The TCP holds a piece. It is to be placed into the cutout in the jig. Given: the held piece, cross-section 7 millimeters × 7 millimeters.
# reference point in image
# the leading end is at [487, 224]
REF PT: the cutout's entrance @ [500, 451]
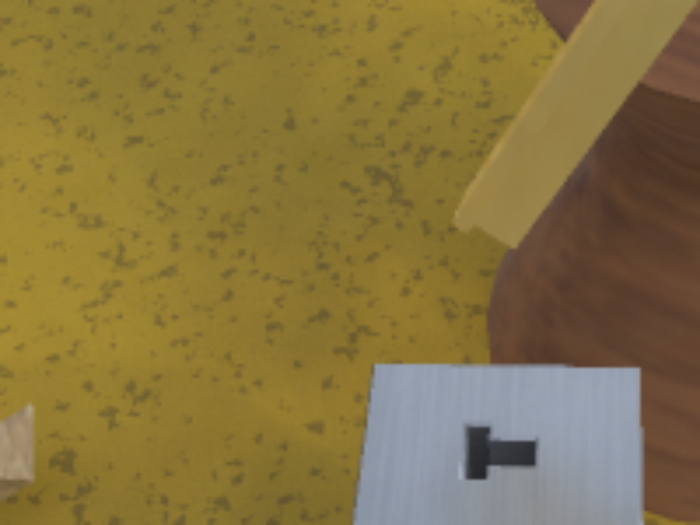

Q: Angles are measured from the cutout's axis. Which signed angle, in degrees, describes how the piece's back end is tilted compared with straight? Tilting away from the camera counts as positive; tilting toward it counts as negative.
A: -2°

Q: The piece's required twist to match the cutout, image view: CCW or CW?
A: CCW

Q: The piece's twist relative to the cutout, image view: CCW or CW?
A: CW

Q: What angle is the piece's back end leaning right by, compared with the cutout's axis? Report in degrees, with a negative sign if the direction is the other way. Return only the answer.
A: 30

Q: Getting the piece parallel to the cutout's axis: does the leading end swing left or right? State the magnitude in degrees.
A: Right, 30 deg

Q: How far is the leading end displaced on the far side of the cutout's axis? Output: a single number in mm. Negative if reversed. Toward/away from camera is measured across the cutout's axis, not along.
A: 13.1

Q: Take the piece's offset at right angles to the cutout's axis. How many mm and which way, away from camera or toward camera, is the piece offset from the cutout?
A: 13.1 mm away from the camera.

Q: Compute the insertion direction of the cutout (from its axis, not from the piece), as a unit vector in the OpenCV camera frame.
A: [0.03, 0.63, 0.77]

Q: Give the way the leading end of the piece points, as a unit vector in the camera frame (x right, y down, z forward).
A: [-0.47, 0.55, 0.69]

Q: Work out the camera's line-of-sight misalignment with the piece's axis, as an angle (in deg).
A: 54 deg

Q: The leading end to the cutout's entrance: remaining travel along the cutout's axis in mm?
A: 20.4 mm

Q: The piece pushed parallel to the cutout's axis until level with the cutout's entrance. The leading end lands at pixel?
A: [493, 362]

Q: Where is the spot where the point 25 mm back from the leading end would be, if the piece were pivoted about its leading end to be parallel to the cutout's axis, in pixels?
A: [479, 13]

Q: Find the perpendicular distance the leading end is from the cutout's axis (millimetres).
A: 13.1 mm
